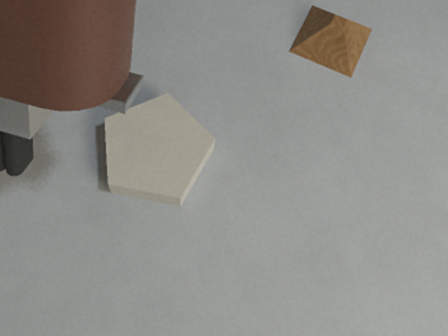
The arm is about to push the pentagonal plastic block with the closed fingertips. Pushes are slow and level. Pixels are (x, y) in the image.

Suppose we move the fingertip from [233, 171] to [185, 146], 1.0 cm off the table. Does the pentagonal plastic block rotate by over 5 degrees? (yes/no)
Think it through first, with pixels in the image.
In the image, it goes mostly left.
The center of mass is at [156, 150].
The push's line passes above the center of mass.
Pushing left, above the center of mass, turns it counterclockwise.
Answer: yes
